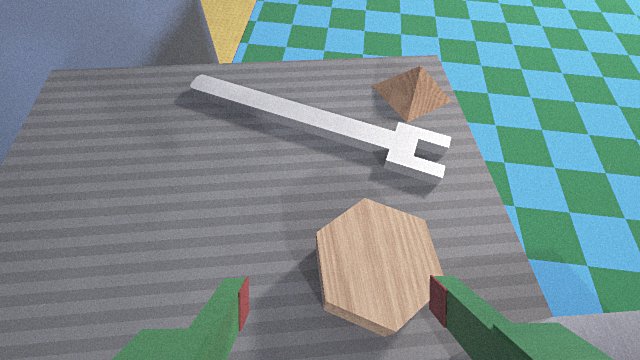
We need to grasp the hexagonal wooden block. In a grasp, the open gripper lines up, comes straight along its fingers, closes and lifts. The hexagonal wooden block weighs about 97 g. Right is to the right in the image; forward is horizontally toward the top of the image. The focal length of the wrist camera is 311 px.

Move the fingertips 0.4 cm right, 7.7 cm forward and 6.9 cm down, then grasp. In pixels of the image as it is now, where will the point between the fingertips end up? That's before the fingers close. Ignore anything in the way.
(334, 202)

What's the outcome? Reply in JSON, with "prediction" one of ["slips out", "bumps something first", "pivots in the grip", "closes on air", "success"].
{"prediction": "bumps something first"}

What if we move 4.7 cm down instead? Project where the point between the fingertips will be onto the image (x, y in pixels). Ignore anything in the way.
(332, 311)
